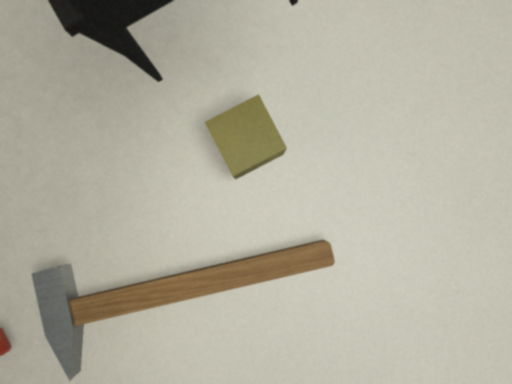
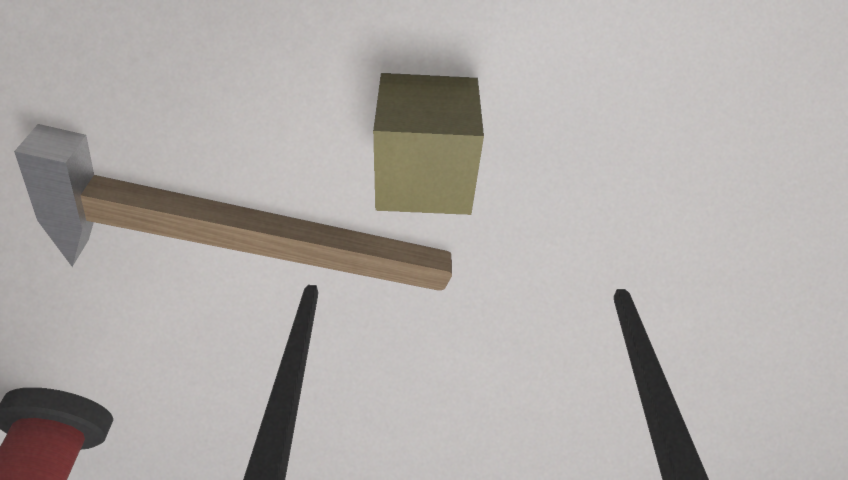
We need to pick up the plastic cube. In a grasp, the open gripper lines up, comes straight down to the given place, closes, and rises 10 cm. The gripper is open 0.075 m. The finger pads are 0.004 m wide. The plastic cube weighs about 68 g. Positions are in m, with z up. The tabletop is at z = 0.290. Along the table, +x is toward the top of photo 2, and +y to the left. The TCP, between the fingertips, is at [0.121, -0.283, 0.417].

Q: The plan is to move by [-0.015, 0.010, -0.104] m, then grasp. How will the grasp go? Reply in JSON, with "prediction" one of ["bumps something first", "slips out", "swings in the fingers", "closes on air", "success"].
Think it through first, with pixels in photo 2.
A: Open fingertips: [335, 106] and [520, 108]
Their height above the table: 0.023 m
Way in: clear.
The fingers overlap it by 0.020 m from their tips.
Width at the pads: 0.041 m
Once gripped, the pads press on it head-on.
Weight: about 68 g
Center of mass: [426, 144], 0.021 m horizontally from the middle of where it's gripped
The pads can hold that.
Answer: {"prediction": "success"}
